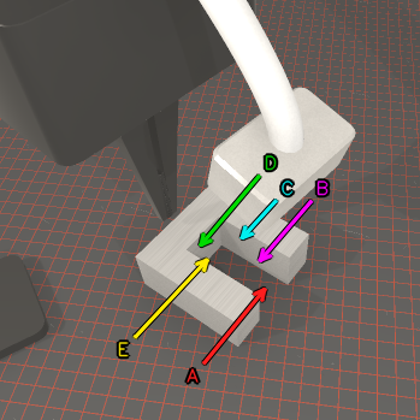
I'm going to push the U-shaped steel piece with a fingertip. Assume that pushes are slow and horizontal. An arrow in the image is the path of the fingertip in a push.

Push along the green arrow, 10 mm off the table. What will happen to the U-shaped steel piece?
It slides, and turns counterclockwise by about 25° (seen from above).
